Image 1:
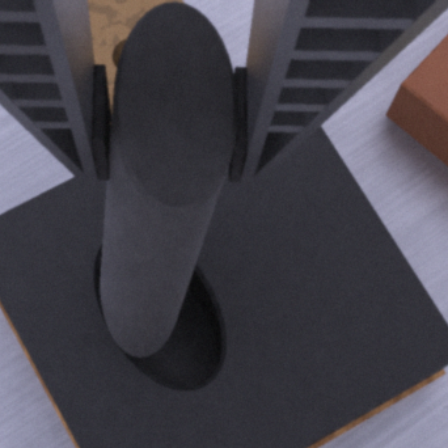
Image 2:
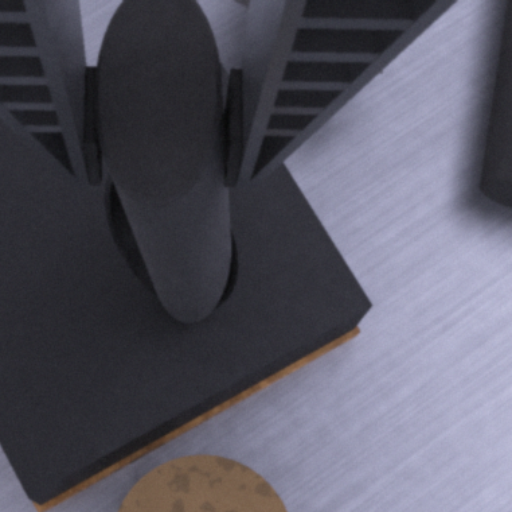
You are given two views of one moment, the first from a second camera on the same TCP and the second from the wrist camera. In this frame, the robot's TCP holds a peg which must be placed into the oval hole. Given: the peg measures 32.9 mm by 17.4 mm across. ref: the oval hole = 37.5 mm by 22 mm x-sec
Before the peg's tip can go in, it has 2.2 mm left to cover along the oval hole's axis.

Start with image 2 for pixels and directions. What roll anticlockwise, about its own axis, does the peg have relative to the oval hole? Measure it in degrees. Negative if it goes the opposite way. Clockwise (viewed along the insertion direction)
-30
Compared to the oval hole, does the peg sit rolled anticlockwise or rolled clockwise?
Clockwise
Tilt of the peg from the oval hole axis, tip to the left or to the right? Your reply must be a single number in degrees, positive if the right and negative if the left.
5
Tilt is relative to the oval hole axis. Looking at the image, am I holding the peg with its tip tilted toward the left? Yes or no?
No
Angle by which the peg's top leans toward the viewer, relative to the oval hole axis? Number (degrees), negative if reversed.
3
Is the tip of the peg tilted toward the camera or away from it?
away
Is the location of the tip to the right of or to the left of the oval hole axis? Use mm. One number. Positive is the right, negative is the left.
4.3
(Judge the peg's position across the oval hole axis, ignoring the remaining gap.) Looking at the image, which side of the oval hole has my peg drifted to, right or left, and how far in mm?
Right, 4.3 mm
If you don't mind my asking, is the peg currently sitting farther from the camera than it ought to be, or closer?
closer
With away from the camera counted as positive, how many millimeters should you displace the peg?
4.4 mm
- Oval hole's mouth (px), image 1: (159, 307)
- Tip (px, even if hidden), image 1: (141, 283)
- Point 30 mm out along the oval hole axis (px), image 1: (158, 267)
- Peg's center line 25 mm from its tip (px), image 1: (149, 242)
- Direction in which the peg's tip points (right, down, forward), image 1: [-0.12, 0.29, 0.95]
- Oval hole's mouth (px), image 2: (170, 229)
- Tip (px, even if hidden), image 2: (190, 247)
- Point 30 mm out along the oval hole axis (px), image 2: (172, 176)
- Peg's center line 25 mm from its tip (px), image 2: (182, 211)
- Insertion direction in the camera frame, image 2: [-0.04, 0.24, 0.97]
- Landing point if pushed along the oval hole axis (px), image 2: (189, 250)
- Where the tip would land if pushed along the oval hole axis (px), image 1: (141, 286)
